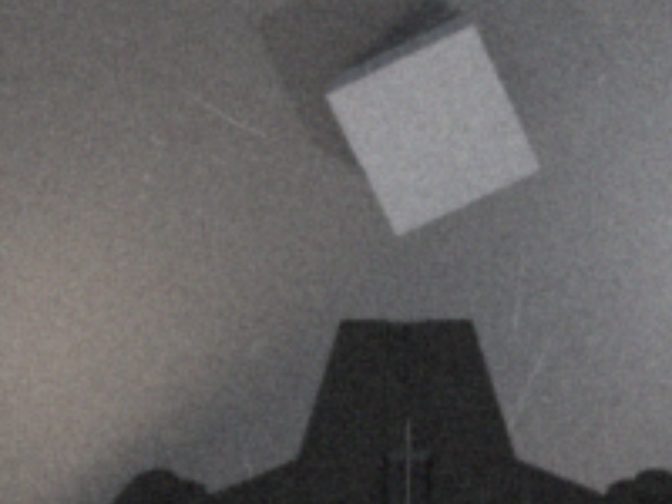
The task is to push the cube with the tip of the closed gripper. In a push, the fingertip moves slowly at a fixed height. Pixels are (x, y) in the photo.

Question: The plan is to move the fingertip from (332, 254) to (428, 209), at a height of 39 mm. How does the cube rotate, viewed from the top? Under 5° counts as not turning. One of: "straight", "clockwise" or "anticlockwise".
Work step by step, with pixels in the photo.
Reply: In the photo, it goes mostly right.
The center of mass is at (432, 118). Projected to the push's height, it's at (433, 127).
The push's line passes below the center of mass.
Pushing right, below the center of mass, turns it counterclockwise.
Answer: anticlockwise
